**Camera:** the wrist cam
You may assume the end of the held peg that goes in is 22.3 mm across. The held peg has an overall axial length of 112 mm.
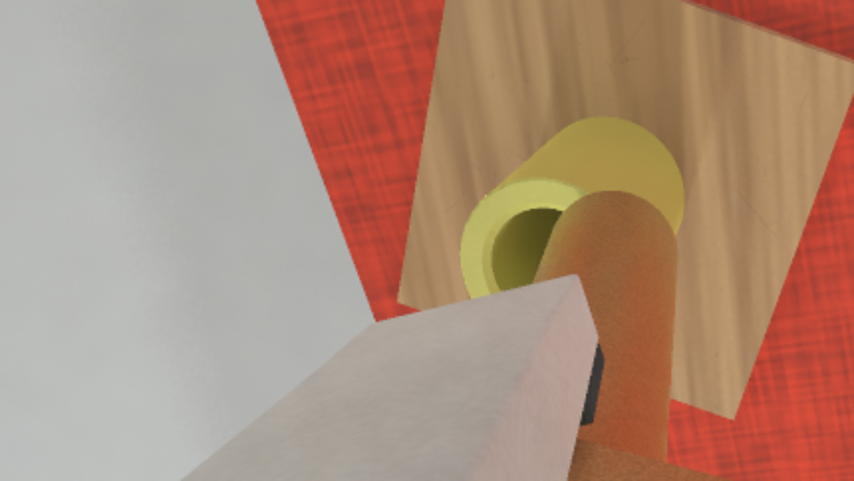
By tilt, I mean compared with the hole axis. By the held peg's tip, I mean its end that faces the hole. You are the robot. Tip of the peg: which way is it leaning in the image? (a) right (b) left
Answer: b

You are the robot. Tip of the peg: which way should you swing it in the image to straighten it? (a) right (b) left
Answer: a

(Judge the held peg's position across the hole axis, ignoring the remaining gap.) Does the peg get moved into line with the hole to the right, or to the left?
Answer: left

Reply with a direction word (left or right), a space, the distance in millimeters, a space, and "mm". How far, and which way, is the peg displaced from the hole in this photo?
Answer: right 14.5 mm

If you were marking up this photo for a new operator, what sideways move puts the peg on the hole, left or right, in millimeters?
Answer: Left, 14.5 mm

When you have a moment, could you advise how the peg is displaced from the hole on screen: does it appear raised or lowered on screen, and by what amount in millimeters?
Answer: Raised, 6.5 mm

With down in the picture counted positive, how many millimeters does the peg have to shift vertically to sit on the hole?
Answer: 6.5 mm
